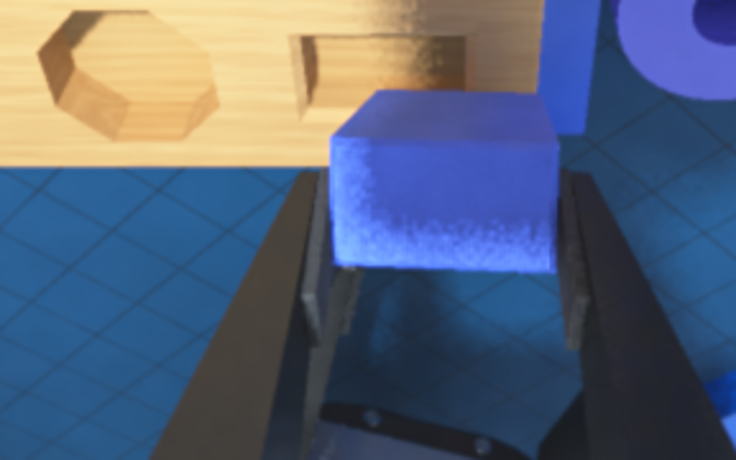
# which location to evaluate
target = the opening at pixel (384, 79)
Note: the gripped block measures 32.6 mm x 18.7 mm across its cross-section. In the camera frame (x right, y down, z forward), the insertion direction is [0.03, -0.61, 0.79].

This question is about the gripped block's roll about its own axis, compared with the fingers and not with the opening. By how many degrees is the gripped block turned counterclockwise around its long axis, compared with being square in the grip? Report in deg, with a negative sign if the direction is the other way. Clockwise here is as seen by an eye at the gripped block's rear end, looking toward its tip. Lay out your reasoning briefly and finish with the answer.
Across its tip, its midline runs from (381, 134) to (533, 138)
Square in the fingers, that would run from (381, 135) to (533, 137)
So it's rolled about 1° clockwise
So: -1
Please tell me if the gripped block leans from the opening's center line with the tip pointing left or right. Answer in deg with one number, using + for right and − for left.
4
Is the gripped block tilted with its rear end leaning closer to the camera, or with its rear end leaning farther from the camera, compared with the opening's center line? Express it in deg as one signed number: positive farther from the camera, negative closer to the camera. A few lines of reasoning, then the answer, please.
If it were straight, the gripped block would be seen about 43° from end-on
It's seen about 11° from end-on
Its rear end leans 43 - 11 = 32° closer to the camera, so its tip points farther from the camera
So: -32
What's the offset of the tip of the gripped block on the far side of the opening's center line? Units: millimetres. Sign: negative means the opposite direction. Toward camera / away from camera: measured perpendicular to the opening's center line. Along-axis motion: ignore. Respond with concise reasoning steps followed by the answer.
Tip at (457, 136), opening at (384, 79)
Gap along the axis ≈ 7.8 mm
Pushed straight in, it lands at (456, 110)
Its miss has a component of 28.8 px farther from the camera
Scale that way ≈ 3.68 px/mm
Offset = 28.8 / 3.68 = 7.8 mm
So: 7.8
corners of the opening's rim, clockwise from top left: (298, 42), (466, 41), (465, 115), (307, 115)
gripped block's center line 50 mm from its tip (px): (443, 198)
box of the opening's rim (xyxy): [298, 41, 466, 115]
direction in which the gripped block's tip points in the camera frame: [0.09, -0.09, 0.99]
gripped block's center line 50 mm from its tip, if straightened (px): (461, 353)
